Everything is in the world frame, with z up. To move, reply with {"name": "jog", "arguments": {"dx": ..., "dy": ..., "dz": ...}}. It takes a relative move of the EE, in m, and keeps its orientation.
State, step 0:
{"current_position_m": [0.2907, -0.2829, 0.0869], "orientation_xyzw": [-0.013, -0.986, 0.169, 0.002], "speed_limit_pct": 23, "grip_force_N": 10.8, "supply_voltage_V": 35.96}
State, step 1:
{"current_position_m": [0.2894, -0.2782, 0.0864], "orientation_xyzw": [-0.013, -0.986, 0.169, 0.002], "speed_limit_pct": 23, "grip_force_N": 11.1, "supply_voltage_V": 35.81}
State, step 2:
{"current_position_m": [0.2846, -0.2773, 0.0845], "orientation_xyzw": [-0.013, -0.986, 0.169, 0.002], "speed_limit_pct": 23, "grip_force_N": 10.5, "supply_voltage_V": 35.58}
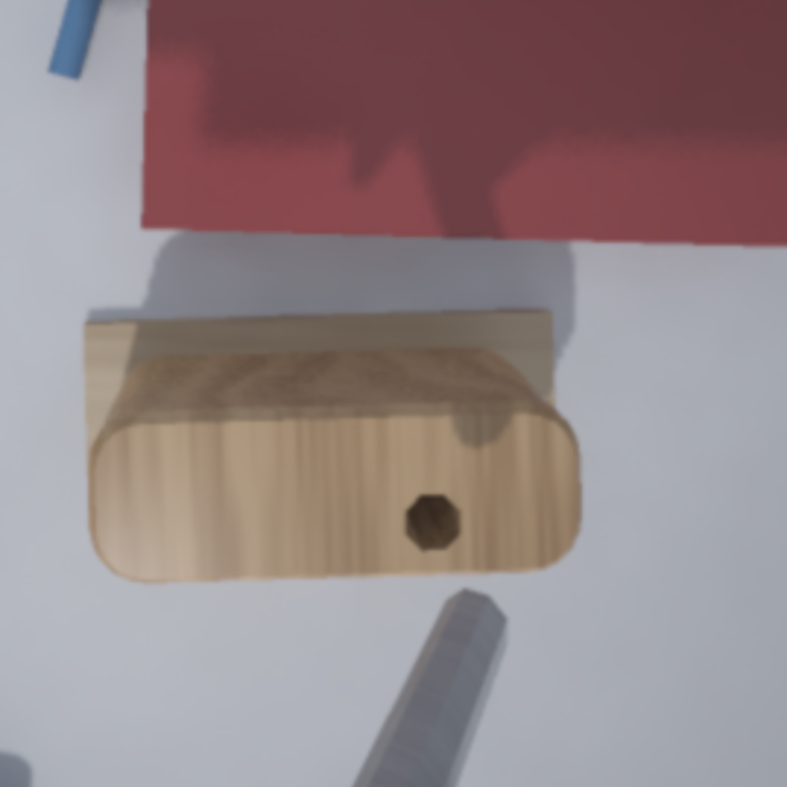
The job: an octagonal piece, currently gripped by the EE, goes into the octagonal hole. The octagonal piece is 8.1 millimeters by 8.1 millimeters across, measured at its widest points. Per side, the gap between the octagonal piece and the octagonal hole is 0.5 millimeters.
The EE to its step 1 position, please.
{"name": "jog", "arguments": {"dx": 0.0048, "dy": -0.0009, "dz": 0.0019}}
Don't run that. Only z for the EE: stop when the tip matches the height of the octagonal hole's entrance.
{"name": "jog", "arguments": {"dx": 0.0000, "dy": 0.0000, "dz": -0.0227}}
